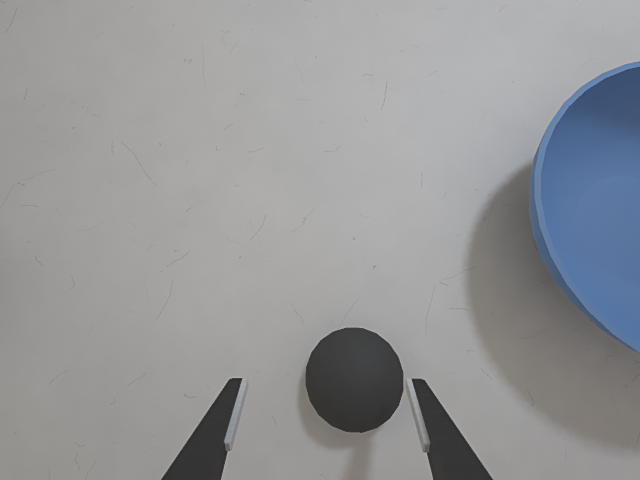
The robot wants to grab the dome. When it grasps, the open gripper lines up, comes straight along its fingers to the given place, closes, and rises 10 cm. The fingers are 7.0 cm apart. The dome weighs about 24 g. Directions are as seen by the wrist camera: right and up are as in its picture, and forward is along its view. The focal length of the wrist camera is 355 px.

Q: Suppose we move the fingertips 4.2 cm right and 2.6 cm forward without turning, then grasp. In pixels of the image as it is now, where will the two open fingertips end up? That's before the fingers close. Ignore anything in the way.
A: [338, 361] and [473, 362]

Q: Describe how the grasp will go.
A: A finger hits the dome on the way in.
